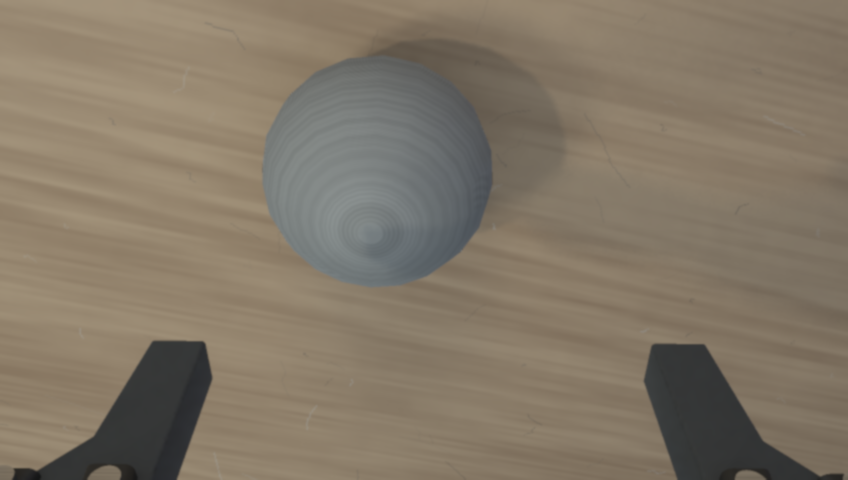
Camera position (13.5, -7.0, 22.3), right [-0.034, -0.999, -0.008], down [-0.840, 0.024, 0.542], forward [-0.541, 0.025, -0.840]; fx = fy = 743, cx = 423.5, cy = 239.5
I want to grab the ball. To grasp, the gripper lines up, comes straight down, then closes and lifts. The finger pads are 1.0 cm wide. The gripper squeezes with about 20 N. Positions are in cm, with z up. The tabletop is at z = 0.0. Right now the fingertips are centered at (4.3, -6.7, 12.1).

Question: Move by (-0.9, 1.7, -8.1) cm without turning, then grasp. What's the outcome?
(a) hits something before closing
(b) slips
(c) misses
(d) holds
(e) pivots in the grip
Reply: d

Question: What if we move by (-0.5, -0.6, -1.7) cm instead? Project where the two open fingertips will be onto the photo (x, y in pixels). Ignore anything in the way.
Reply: (261, 321) and (651, 323)

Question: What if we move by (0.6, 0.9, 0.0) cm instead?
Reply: (153, 337) and (600, 340)
